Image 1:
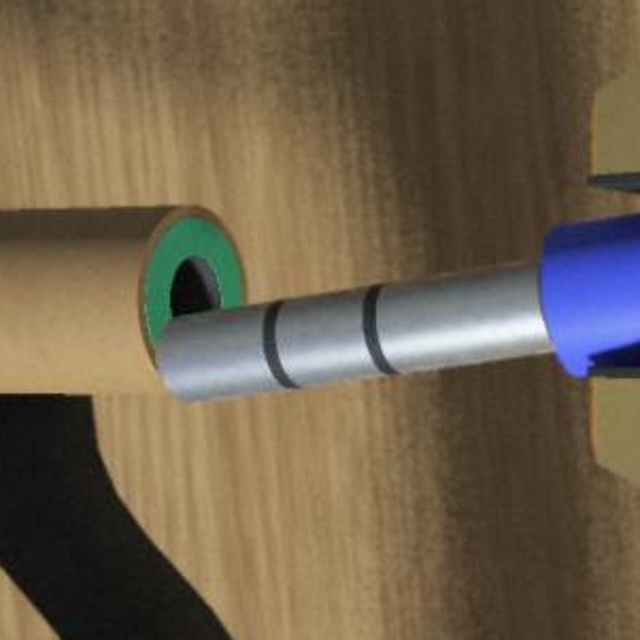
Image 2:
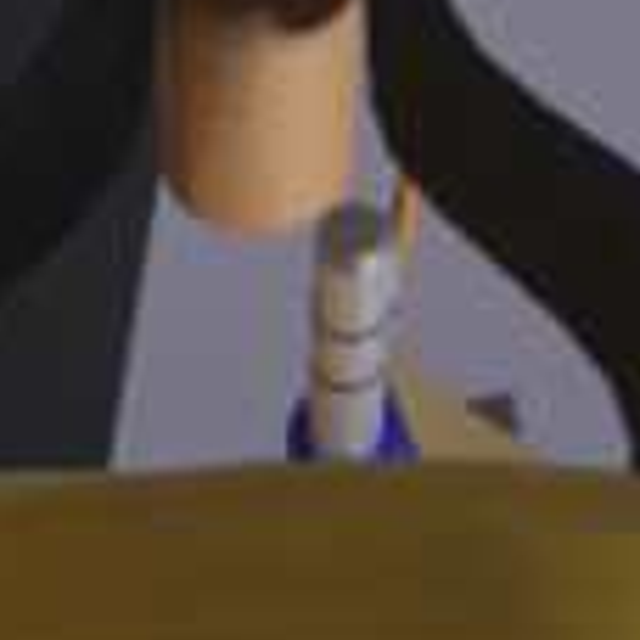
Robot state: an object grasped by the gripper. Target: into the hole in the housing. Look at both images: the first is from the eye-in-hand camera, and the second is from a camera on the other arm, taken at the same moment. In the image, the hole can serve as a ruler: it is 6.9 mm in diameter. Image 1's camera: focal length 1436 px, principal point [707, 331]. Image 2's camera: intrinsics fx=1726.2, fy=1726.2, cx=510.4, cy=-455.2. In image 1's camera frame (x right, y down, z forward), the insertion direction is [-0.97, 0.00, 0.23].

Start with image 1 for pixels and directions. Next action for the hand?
Swing the object's rear end 8° toward the bottom of the picture, pivoting on its tip. Move the object 4.6 mm toward the top of the picture and 7.7 mm to the far side. Then slide it straight in.
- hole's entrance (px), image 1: [196, 300]
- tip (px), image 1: [174, 361]
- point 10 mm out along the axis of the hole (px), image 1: [313, 299]
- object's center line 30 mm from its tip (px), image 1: [568, 301]
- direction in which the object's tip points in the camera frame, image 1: [-0.96, 0.14, 0.23]
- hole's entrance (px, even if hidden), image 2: [258, 157]
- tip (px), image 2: [356, 231]
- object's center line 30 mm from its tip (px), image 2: [343, 433]
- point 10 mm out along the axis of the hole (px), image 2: [257, 247]
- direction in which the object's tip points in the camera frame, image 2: [0.09, -0.82, -0.57]
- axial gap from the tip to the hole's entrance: 3.2 mm
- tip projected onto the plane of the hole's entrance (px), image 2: [357, 201]
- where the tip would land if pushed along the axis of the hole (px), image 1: [134, 361]
